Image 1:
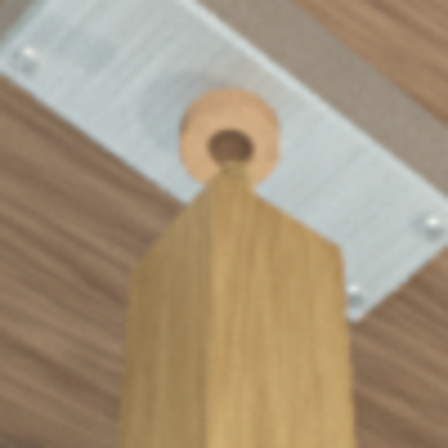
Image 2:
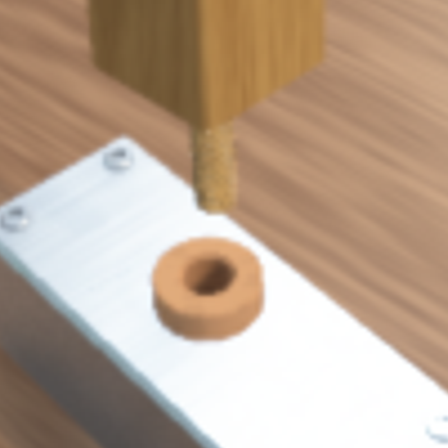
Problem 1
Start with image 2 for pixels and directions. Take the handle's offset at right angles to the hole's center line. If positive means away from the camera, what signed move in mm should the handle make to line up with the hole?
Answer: -2.6 mm
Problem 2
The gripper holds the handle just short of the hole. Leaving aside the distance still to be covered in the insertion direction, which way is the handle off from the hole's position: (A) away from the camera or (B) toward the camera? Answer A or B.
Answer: A
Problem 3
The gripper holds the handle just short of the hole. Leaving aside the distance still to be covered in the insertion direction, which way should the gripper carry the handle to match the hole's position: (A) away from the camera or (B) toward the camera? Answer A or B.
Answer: B
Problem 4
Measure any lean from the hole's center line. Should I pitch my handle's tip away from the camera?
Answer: Yes.
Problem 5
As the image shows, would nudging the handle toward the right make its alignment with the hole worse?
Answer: Yes
